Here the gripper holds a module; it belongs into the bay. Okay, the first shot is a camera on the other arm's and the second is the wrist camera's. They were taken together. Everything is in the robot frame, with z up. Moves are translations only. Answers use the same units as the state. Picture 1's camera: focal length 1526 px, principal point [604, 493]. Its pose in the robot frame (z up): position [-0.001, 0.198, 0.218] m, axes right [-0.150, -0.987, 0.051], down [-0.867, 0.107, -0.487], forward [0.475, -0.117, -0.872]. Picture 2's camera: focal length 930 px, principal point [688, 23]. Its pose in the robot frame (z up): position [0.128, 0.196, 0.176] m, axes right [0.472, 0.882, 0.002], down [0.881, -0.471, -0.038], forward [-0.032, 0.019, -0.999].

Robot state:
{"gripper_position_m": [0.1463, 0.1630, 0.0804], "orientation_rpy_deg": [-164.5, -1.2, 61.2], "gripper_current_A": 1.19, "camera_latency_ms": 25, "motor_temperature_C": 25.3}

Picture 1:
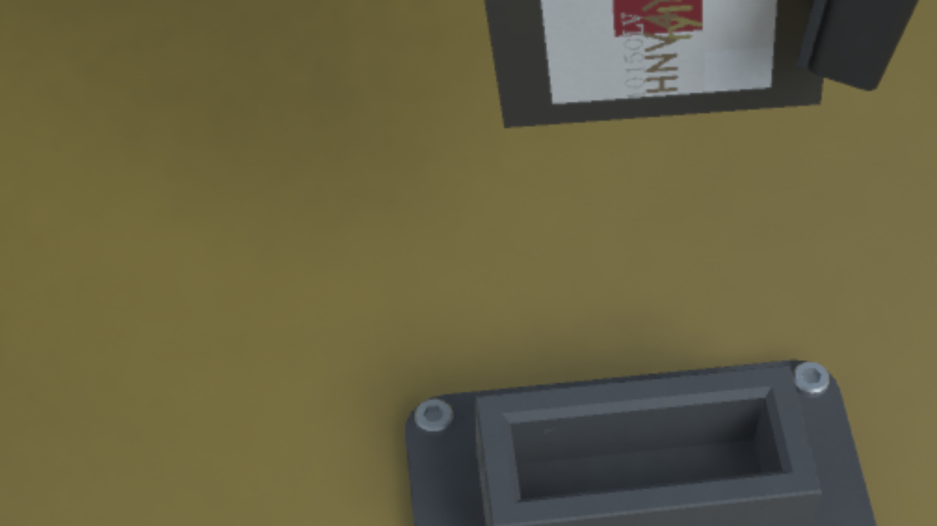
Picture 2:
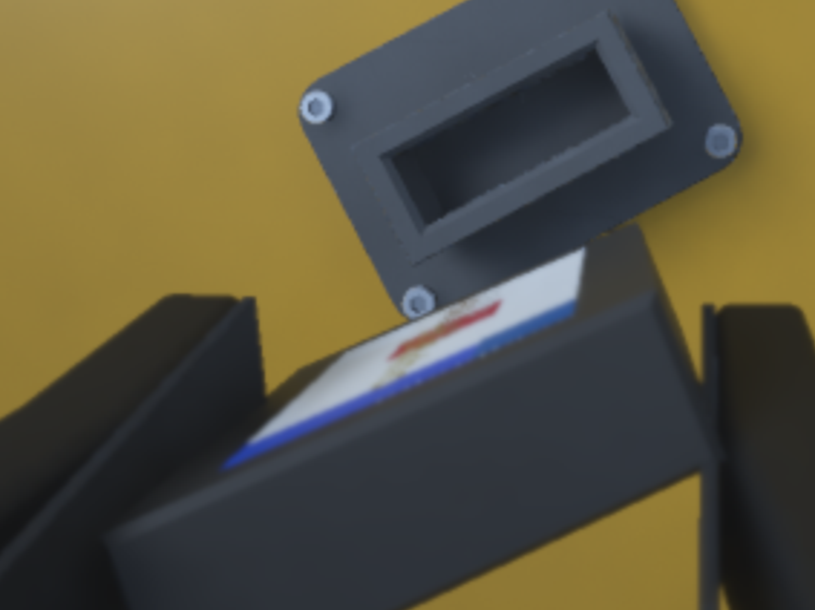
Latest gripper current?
1.19 A
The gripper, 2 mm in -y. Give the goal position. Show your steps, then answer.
Now at [0.1463, 0.1630, 0.0804]
Move by [0.0000, -0.0020, 0.0000]
x: 0.1463 + 0.0000 = 0.1463
y: 0.1630 - 0.0020 = 0.1610
z: 0.0804 + 0.0000 = 0.0804
Answer: [0.1463, 0.1610, 0.0804]
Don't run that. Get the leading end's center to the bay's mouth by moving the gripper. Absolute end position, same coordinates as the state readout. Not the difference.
[0.1241, 0.1638, 0.0202]
